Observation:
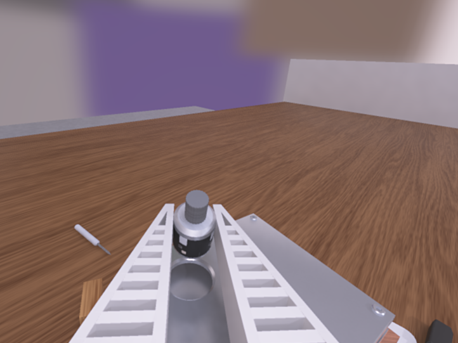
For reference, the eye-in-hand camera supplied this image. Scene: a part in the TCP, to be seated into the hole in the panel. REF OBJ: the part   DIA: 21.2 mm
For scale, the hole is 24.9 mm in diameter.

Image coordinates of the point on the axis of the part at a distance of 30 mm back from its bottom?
[196, 207]
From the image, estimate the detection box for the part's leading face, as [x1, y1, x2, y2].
[176, 228, 207, 257]
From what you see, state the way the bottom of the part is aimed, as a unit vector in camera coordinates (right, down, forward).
[-0.09, 0.78, 0.62]
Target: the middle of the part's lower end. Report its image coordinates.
[191, 242]
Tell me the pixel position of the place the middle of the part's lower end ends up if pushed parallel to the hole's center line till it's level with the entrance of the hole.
[190, 261]
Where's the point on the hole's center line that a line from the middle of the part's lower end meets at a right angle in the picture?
[190, 256]
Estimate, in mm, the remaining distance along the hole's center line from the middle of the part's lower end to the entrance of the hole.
13.6 mm
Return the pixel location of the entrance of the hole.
[189, 276]
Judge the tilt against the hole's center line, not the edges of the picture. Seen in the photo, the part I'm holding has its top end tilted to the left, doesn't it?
No
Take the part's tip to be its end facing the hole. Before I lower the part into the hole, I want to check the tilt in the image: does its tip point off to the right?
No
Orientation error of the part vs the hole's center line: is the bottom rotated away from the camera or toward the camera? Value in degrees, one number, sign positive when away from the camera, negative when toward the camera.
18
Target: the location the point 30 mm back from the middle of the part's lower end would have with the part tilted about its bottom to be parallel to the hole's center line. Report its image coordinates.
[194, 194]
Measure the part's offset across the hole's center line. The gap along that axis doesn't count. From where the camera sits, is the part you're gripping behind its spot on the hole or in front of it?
Behind
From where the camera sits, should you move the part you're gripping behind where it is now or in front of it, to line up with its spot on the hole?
In front
